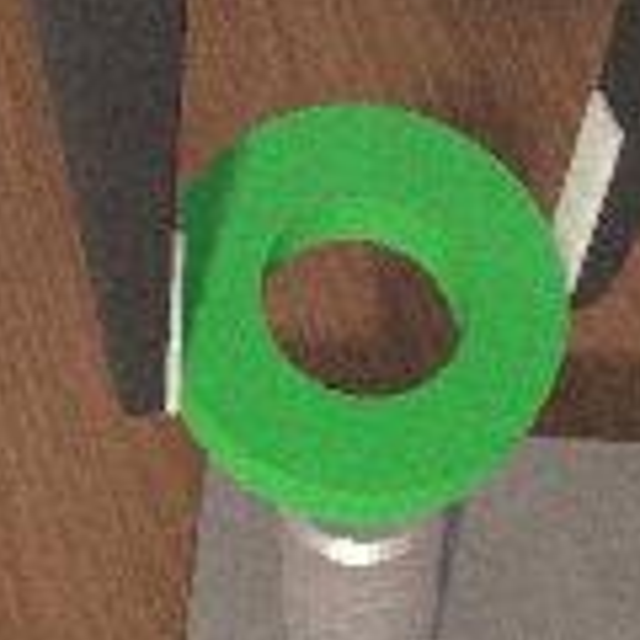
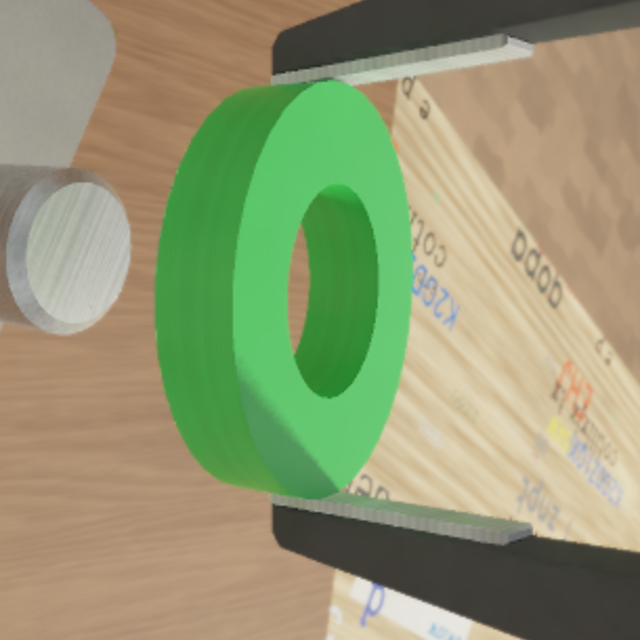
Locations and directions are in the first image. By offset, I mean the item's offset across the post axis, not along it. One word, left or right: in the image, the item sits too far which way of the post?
left
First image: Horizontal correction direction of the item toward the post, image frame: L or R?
R
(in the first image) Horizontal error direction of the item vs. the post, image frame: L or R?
L
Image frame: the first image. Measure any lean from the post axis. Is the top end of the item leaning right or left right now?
Right
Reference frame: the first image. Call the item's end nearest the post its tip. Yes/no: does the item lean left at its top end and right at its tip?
no
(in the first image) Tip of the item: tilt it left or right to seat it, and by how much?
Right by 7°
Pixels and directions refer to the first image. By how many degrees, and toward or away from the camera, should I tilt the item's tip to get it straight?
7 degrees, toward the camera.
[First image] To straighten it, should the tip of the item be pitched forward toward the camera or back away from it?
The tip should be pitched forward toward the camera.
